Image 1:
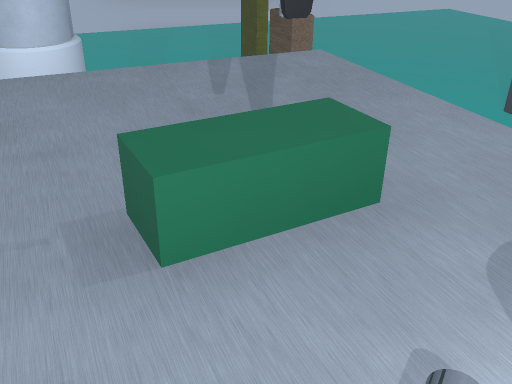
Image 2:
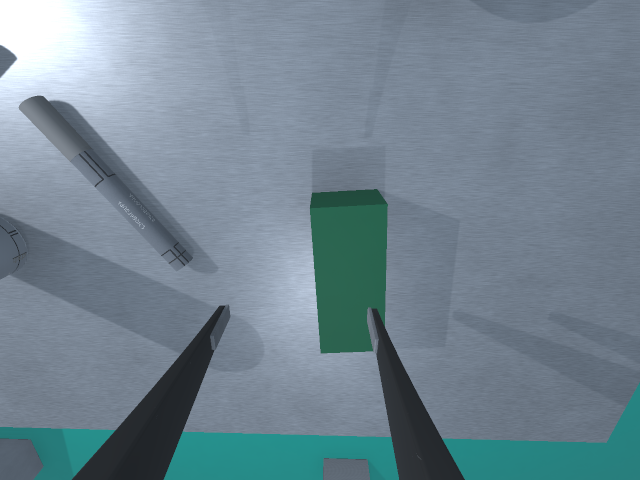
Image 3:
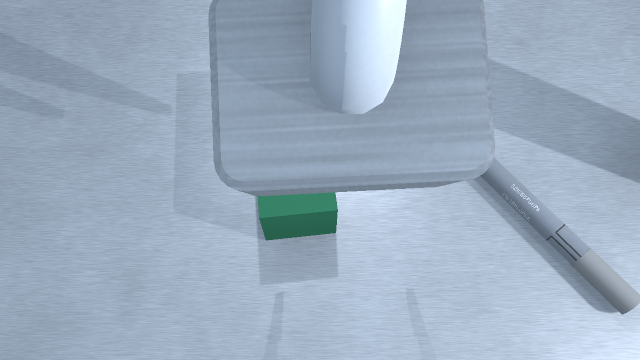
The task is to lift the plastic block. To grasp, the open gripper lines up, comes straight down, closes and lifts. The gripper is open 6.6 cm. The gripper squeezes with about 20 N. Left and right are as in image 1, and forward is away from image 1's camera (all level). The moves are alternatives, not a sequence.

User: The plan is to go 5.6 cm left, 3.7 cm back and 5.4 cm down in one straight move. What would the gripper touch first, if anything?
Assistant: Nothing

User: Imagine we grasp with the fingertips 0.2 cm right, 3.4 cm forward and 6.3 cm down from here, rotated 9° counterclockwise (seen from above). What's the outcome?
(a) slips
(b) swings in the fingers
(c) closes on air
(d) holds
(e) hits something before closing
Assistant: d

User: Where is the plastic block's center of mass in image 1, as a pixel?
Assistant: (257, 170)
